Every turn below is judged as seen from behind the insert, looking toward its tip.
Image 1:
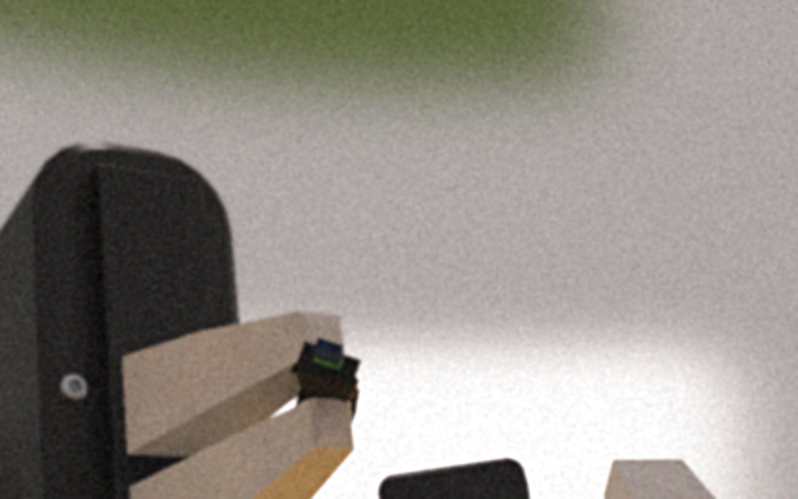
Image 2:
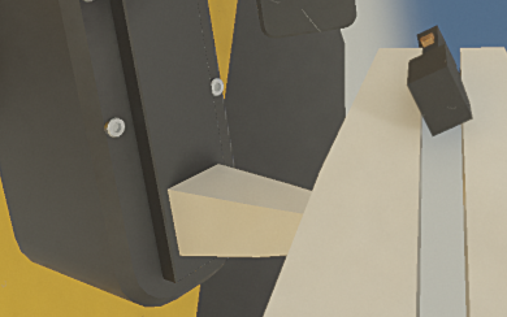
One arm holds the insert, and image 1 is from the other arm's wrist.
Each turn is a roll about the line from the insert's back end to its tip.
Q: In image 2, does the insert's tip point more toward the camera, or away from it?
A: Away
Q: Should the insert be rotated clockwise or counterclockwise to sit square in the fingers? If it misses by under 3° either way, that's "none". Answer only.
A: Clockwise
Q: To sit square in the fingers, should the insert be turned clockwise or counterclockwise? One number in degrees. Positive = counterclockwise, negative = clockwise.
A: -24.9
